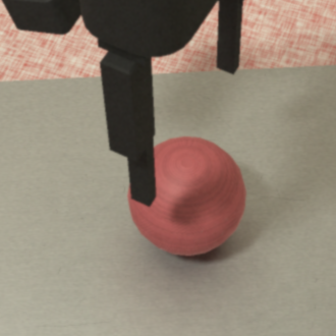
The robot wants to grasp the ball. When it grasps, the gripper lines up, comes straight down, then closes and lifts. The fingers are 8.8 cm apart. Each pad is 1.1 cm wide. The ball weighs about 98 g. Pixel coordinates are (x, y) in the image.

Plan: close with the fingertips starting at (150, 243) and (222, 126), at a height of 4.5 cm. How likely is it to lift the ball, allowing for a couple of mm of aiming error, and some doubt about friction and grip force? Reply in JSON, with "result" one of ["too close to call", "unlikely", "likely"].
{"result": "too close to call"}
